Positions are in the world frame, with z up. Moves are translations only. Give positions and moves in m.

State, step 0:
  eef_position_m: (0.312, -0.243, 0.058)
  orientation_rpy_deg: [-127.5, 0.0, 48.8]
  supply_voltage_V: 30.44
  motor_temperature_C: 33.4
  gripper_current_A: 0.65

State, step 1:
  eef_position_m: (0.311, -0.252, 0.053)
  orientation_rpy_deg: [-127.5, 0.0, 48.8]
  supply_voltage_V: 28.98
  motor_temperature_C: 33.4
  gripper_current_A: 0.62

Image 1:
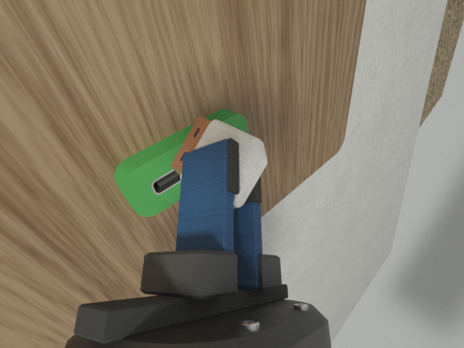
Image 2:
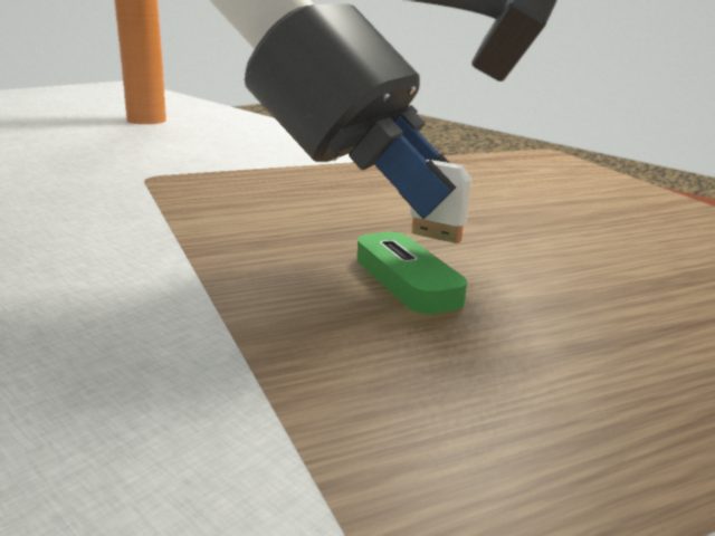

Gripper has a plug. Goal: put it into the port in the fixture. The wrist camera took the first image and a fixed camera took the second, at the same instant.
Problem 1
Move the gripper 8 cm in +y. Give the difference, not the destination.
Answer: (0.000, 0.080, 0.000)
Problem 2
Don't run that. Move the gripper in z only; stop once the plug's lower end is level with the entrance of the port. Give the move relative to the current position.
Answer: (0.000, 0.000, -0.009)
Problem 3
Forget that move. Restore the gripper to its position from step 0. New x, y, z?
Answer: (0.312, -0.243, 0.058)
